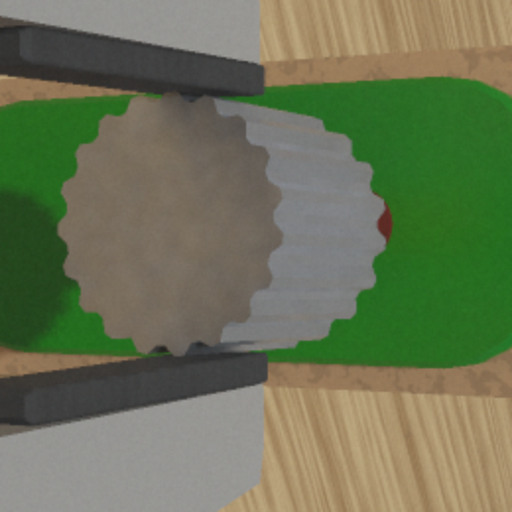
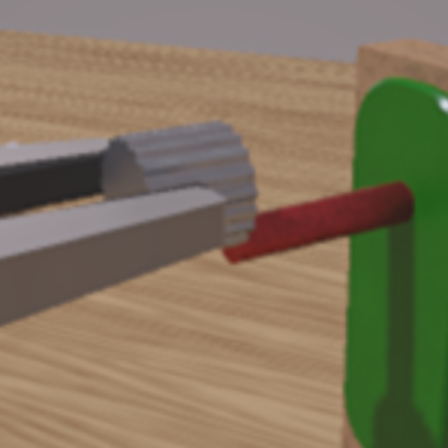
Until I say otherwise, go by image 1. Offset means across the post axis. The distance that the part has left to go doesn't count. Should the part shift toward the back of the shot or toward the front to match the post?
Toward the back
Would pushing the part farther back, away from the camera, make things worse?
No
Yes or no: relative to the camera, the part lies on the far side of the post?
No
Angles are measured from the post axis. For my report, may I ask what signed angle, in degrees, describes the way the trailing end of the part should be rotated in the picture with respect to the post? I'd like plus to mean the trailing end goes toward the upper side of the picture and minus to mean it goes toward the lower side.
-2°
